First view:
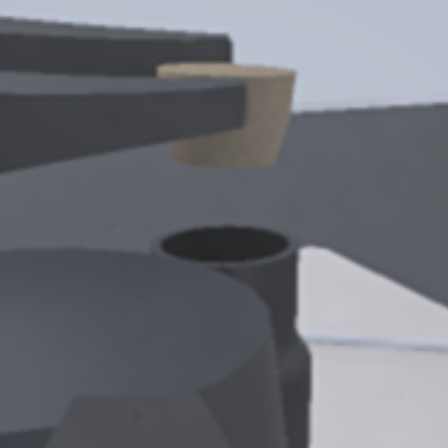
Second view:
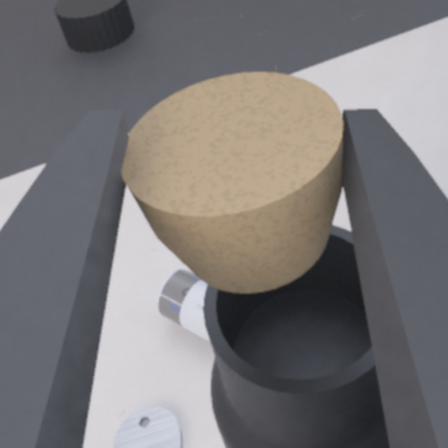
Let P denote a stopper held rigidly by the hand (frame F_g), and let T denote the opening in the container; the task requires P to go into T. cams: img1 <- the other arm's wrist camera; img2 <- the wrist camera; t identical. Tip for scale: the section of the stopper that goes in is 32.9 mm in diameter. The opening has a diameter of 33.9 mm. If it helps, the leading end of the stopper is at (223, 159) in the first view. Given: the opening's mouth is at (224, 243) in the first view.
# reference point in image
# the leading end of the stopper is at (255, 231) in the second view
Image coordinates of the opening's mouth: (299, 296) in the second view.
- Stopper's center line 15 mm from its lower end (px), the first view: (226, 99)
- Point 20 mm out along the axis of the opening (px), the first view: (224, 167)
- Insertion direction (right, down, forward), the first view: [0.03, 0.90, 0.44]
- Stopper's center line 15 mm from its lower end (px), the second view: (238, 168)
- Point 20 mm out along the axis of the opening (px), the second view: (291, 230)
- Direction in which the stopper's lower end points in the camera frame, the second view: [0.19, 0.79, 0.59]
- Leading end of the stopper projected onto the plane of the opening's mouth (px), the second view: (268, 297)
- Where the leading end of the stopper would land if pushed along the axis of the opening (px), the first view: (224, 236)
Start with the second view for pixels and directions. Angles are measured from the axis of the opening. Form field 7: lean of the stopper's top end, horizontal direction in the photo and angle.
Left, 3°
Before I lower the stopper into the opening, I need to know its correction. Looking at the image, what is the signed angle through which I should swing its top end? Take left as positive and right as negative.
-3°
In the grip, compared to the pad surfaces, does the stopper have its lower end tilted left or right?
Right
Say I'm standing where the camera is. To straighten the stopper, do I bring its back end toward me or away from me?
Toward
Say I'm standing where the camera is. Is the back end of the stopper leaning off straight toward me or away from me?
Away
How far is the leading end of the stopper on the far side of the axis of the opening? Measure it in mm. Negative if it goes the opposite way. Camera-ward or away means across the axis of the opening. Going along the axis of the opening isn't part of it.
+0.8
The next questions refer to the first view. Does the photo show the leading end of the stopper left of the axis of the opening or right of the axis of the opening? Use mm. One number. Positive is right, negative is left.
-0.2
